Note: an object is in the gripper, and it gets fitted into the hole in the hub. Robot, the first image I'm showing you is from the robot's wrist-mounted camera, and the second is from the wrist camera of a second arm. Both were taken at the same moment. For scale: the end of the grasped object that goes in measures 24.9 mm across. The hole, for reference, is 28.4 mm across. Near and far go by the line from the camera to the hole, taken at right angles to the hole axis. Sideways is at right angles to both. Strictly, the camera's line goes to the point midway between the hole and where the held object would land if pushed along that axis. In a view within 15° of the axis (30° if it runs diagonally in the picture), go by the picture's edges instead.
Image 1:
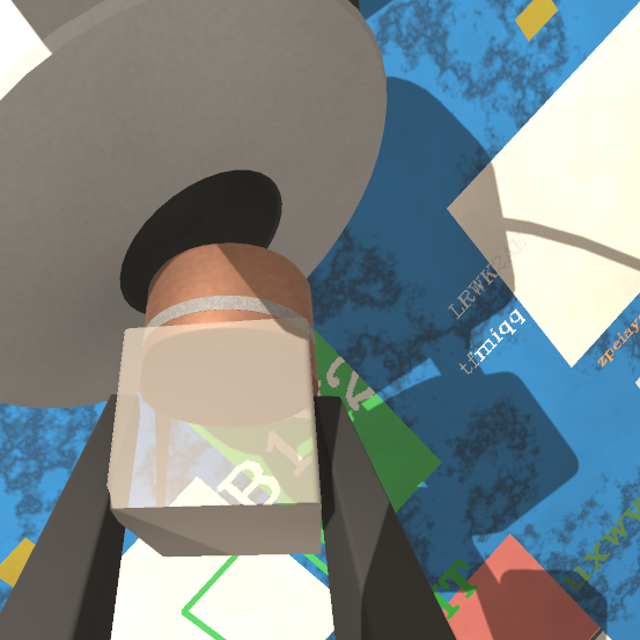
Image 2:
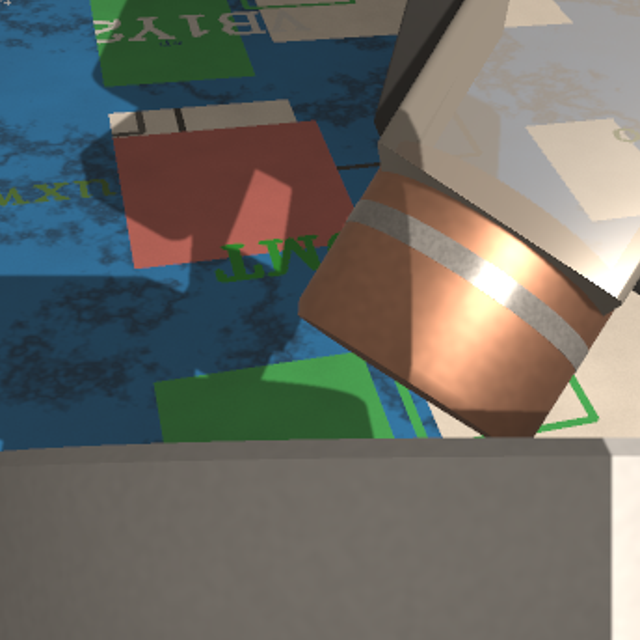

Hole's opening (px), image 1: (205,249)
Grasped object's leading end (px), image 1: (229,292)
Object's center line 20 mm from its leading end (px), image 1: (228,412)
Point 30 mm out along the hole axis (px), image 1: (321,397)
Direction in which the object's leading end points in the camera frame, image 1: [0.00, -0.86, 0.50]
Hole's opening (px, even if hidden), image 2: (403,464)
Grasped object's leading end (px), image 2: (408,385)
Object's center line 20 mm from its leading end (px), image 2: (523,200)
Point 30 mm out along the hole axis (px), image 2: (399,130)
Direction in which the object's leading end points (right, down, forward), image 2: [-0.53, 0.84, 0.06]
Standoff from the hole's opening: 7.4 mm
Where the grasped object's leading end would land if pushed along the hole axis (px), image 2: (408,465)
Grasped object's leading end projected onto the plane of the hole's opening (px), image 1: (204,260)

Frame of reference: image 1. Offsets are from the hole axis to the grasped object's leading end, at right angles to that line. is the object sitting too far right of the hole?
no

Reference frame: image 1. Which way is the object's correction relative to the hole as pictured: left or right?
Right

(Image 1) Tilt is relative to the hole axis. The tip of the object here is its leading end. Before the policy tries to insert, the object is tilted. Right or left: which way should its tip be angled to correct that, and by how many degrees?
Left, 30.5 degrees

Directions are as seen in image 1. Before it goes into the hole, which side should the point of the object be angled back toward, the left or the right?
It should be angled back toward the left.

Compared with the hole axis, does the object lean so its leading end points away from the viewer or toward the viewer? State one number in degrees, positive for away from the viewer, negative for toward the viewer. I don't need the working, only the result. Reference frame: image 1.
13.3

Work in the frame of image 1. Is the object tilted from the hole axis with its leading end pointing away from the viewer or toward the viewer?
Away

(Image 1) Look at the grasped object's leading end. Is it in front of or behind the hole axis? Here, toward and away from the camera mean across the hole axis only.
Behind

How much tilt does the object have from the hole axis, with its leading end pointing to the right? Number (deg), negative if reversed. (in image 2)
-32.7
